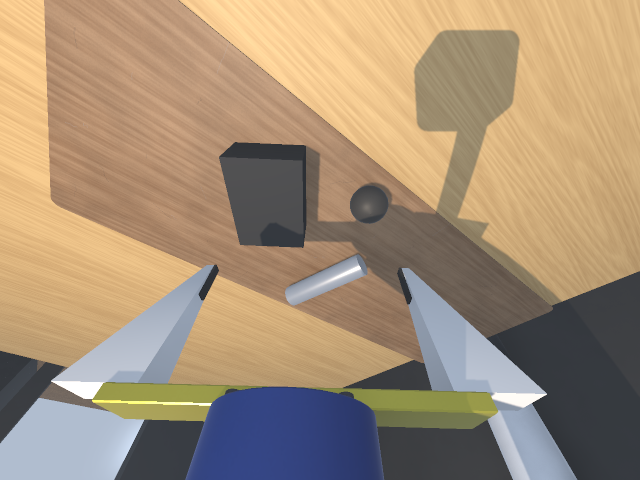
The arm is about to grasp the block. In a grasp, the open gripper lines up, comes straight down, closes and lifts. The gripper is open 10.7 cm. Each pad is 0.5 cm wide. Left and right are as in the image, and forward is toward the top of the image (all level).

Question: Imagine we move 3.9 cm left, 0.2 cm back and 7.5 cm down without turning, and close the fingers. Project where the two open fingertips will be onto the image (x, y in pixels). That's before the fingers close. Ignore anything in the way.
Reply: [206, 205] and [330, 206]

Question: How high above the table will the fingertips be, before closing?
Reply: 3.4 cm

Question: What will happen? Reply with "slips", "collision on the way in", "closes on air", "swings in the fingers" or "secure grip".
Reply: secure grip

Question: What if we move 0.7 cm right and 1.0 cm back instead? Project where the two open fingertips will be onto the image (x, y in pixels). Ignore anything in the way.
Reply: [233, 278] and [405, 281]

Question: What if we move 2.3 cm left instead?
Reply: [180, 266] and [359, 269]
